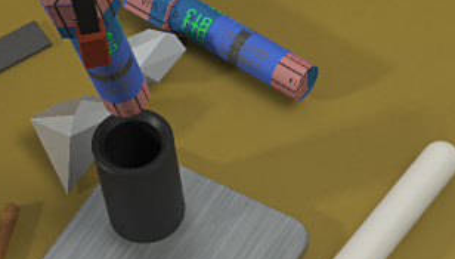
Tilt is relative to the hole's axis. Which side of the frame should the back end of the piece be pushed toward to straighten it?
Right

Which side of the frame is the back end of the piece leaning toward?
Left

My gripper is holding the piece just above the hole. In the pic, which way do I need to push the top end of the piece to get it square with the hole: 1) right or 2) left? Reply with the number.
1

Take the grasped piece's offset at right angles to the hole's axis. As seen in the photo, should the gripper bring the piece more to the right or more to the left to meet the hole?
It should bring it more to the left.

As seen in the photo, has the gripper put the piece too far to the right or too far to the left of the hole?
It has put it too far to the right.

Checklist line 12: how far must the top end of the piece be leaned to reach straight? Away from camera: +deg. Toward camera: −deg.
11°

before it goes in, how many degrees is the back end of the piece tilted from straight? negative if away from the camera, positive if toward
+11°
